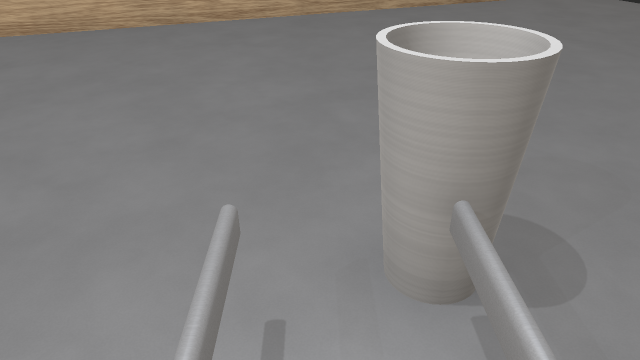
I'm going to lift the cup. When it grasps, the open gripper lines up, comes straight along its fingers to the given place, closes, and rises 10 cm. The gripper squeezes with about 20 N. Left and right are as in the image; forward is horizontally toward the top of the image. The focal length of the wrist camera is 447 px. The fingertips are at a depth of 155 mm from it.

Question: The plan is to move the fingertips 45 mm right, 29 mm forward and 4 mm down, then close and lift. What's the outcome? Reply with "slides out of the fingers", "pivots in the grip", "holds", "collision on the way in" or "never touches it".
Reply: holds

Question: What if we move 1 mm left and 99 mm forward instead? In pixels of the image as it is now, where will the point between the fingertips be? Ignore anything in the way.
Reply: [333, 112]
